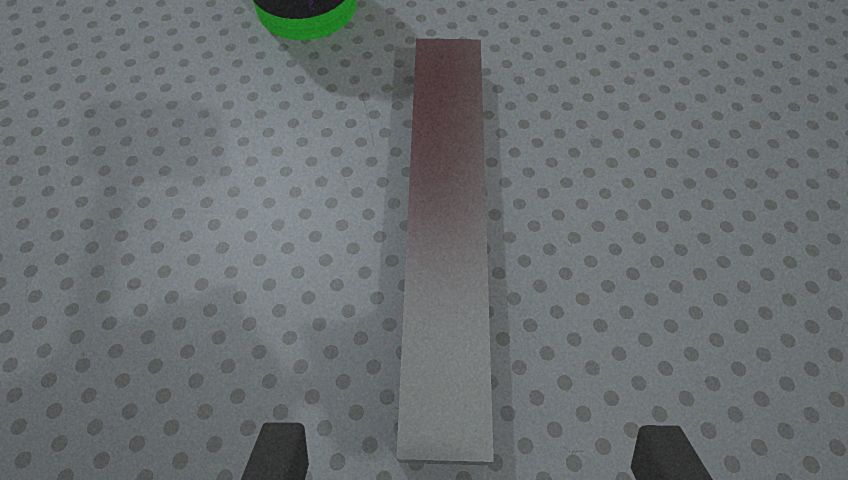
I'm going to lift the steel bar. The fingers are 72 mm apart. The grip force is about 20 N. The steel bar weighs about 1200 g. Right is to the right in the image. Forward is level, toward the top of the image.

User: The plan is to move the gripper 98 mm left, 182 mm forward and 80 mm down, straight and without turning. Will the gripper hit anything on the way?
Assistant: No.

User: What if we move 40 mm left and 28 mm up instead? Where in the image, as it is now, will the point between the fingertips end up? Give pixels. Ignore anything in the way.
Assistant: [249, 431]

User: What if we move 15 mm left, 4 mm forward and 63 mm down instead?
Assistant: [410, 450]

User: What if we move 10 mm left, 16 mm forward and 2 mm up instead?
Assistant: [426, 371]

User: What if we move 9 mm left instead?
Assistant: [427, 445]

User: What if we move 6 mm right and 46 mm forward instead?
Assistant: [486, 255]

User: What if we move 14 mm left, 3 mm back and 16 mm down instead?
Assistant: [408, 464]

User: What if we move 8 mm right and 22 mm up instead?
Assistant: [524, 435]
